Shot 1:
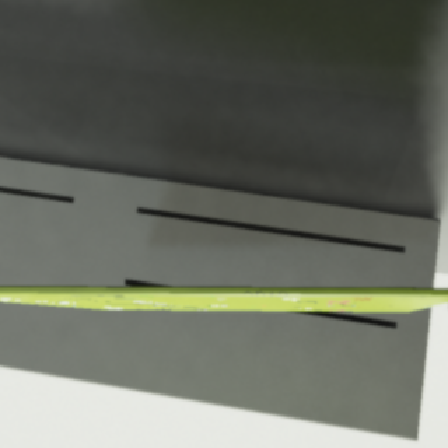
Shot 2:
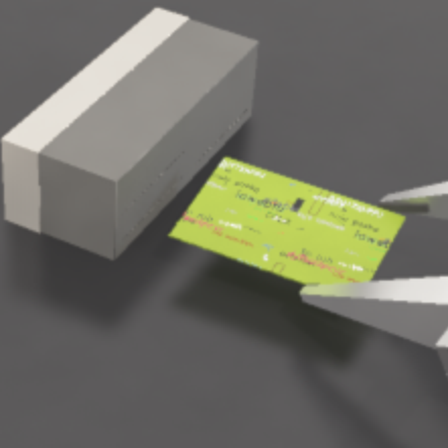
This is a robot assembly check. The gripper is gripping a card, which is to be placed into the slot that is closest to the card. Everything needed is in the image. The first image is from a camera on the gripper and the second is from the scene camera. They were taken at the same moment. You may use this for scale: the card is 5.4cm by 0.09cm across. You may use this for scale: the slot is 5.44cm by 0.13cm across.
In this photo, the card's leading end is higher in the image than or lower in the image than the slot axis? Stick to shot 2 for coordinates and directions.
Higher
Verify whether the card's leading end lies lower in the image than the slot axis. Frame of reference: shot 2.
No
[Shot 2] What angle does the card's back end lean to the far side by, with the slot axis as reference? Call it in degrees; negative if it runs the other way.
1
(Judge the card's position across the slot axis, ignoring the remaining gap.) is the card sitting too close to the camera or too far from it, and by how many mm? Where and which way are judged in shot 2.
too close to the camera, 0.9 mm
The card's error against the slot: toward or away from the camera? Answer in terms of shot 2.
Toward
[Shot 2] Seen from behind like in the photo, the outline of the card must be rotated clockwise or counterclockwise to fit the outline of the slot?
clockwise
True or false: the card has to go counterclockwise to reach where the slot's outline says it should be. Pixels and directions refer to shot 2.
False.
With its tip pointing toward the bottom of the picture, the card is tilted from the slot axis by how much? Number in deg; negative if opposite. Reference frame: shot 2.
1
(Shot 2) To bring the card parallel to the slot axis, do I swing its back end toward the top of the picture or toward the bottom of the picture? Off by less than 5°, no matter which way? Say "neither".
neither
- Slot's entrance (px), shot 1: (257, 303)
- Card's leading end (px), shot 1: (252, 307)
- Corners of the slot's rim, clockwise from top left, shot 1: (130, 279), (391, 321), (391, 328), (129, 285)
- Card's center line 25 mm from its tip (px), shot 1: (239, 304)
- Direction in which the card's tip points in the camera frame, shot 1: [0.15, 0.23, 0.96]
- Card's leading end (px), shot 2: (197, 195)
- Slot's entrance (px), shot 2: (154, 181)
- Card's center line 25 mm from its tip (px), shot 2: (249, 213)
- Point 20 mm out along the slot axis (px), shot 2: (194, 196)
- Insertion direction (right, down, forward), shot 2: [-0.88, -0.36, 0.31]
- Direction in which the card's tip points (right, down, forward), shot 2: [-0.89, -0.34, 0.29]
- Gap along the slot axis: 21.8 mm
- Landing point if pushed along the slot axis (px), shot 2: (154, 179)
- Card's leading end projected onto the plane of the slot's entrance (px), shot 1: (257, 309)
